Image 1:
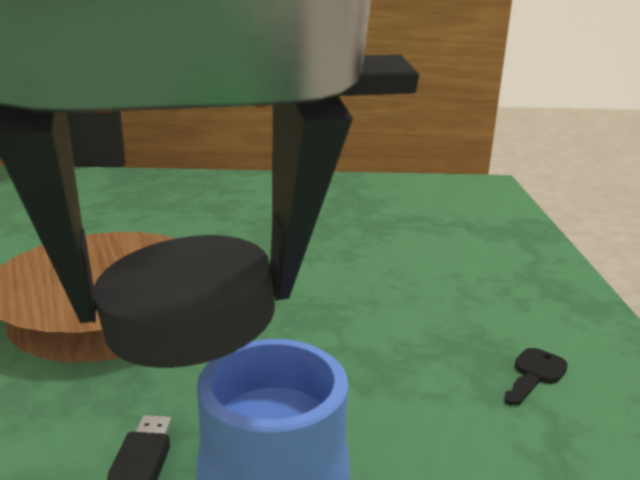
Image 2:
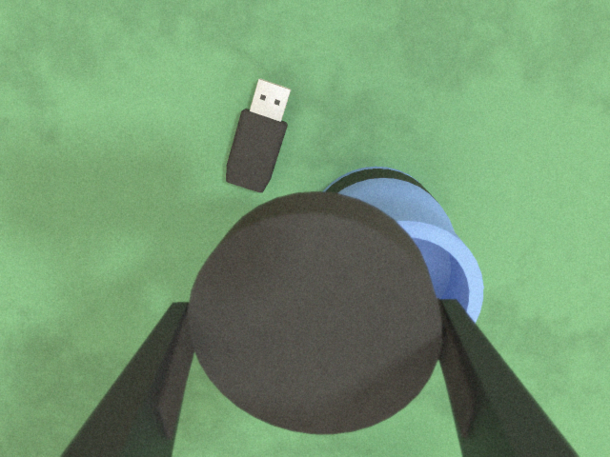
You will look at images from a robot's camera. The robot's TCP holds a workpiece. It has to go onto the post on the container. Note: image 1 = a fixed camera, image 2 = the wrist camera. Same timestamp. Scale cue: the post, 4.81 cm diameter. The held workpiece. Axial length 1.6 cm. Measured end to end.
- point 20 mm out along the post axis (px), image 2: (414, 341)
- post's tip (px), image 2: (399, 301)
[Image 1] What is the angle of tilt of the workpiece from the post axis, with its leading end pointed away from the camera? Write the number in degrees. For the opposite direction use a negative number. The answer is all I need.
1
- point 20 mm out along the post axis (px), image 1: (272, 324)
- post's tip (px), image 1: (272, 378)
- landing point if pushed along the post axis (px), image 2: (316, 264)
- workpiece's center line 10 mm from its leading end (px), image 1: (185, 289)
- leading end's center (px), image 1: (191, 316)
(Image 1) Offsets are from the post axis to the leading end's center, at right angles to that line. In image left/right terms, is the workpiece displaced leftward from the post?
Yes
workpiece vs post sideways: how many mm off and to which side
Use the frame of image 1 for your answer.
24.8 mm, left
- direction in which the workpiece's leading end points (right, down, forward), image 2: [0.12, -0.34, 0.93]
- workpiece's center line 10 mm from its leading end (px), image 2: (313, 319)
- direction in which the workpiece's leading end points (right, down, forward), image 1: [0.08, 0.90, 0.44]
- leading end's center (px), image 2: (318, 297)
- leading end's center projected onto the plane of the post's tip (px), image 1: (194, 367)
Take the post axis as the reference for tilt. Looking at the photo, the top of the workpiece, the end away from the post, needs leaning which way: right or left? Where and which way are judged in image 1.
right
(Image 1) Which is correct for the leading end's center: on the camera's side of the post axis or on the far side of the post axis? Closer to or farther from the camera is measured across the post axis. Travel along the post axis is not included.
far side
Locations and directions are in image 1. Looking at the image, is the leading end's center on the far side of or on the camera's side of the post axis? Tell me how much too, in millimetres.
far side, 8.6 mm
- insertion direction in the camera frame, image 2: [0.01, -0.34, 0.94]
